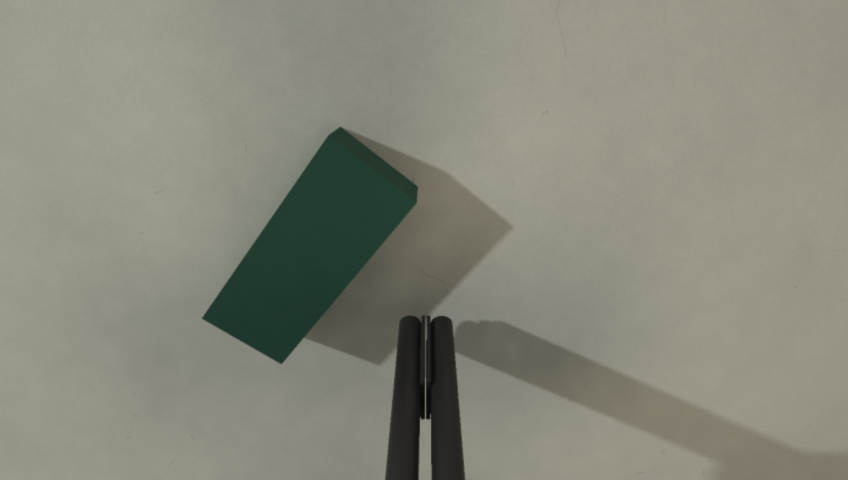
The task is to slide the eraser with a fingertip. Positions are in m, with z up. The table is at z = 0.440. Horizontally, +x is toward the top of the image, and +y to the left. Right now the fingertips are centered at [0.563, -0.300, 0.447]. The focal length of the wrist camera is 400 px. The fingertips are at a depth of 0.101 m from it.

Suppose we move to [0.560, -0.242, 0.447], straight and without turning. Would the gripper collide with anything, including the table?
Yes.
